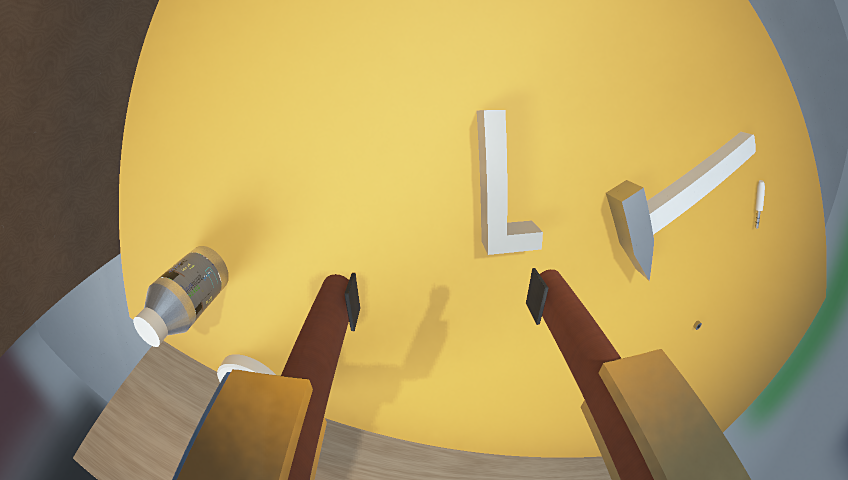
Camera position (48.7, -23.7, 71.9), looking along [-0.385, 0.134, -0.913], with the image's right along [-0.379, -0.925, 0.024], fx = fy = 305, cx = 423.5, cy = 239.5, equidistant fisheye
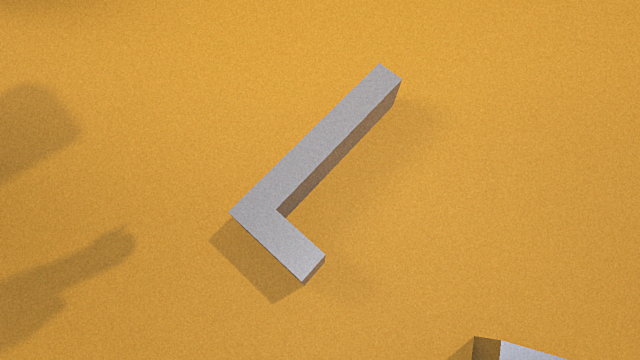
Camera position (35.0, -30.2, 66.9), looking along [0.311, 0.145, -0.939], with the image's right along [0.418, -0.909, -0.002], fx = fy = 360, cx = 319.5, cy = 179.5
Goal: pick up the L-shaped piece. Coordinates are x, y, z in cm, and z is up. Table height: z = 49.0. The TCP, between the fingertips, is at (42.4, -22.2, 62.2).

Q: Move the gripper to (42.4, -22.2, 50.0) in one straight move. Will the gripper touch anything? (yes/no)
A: yes

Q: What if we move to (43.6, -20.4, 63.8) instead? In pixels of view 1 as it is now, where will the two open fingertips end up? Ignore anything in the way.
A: (288, 303) and (485, 302)

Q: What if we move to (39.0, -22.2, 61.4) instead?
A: (395, 336) and (536, 329)
